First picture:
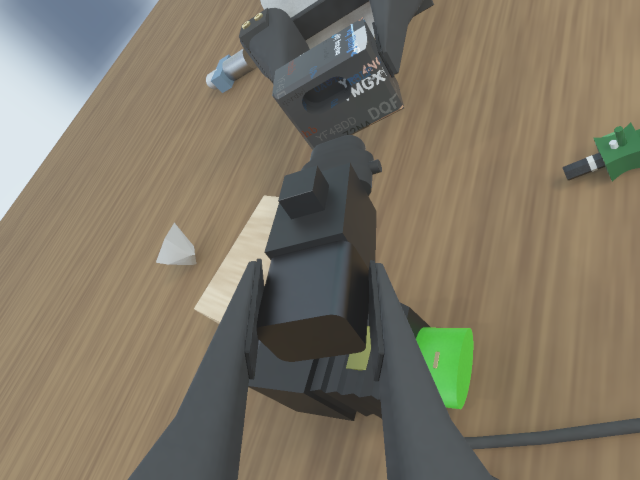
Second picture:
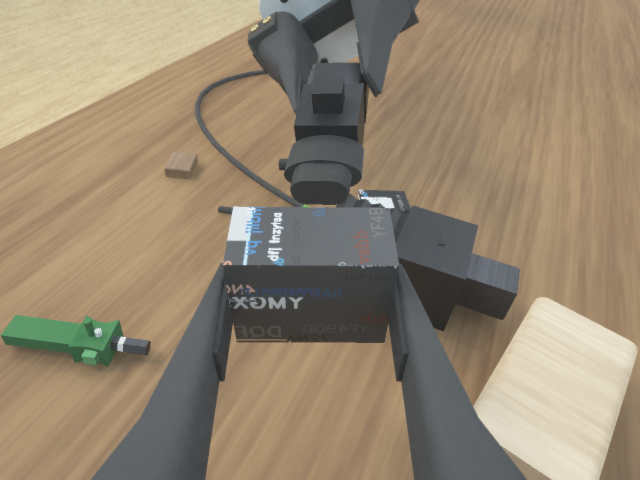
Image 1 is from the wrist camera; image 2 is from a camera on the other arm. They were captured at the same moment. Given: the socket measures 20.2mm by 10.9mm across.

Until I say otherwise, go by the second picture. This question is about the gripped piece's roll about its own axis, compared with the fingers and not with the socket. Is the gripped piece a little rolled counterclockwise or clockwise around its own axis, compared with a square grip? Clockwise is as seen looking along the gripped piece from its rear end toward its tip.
Counterclockwise
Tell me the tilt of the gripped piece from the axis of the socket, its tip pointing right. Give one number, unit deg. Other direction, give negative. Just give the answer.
-7
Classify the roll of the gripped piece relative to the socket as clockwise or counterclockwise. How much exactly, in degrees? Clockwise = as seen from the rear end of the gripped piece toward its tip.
5° clockwise
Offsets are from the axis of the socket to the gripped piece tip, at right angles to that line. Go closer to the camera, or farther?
Closer.
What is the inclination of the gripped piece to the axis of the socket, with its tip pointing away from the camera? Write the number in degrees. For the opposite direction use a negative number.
1
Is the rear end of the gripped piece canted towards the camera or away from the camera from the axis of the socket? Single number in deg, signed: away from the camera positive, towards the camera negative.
-1
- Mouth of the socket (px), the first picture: [326, 96]
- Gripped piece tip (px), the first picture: [338, 150]
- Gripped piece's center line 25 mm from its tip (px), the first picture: [331, 199]
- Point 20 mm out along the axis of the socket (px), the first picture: [327, 124]
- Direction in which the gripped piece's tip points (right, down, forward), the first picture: [0.12, -0.73, 0.67]
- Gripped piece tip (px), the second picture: [319, 193]
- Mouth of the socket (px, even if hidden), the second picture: [319, 231]
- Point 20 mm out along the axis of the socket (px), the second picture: [319, 187]
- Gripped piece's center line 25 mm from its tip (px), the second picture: [327, 149]
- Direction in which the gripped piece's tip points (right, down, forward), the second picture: [-0.12, 0.71, -0.69]
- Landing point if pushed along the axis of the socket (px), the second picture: [319, 250]
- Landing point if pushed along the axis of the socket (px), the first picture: [336, 111]
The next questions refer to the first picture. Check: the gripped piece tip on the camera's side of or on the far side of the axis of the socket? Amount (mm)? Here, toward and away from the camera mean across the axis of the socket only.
6.7 mm to the far side
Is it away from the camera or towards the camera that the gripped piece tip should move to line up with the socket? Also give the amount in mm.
6.7 mm towards
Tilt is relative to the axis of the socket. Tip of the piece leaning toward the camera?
Yes
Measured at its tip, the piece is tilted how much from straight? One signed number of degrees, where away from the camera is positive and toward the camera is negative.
-2°
